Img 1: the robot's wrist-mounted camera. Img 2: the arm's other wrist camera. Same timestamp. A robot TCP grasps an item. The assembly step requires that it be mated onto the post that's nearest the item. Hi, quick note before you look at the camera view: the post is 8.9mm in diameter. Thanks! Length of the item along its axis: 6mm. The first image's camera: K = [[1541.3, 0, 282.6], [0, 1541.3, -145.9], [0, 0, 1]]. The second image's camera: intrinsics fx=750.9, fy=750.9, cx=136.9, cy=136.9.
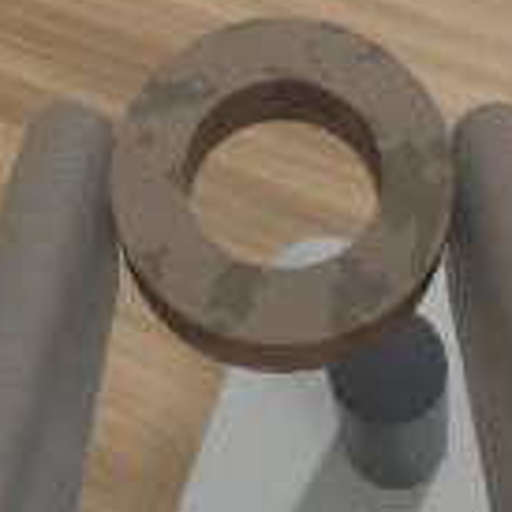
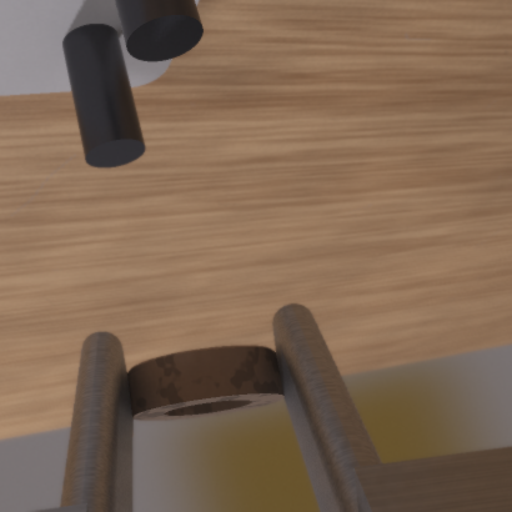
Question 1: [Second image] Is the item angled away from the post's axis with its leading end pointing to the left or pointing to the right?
right
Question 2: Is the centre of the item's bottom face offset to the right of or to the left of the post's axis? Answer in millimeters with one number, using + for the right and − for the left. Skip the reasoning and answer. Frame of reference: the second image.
4.8
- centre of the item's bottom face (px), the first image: (283, 208)
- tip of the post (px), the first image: (387, 364)
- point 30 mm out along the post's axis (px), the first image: (368, 209)
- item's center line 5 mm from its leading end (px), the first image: (283, 174)
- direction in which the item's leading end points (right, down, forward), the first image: [0.00, 0.56, 0.83]
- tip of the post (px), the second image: (115, 154)
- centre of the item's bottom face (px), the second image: (201, 362)
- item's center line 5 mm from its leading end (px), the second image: (207, 403)
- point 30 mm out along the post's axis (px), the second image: (162, 364)
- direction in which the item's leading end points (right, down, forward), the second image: [-0.12, -0.89, 0.45]
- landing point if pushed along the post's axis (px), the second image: (148, 146)
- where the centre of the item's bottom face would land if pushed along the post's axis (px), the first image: (321, 367)
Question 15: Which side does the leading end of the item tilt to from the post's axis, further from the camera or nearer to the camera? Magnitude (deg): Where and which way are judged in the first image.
1 degree further
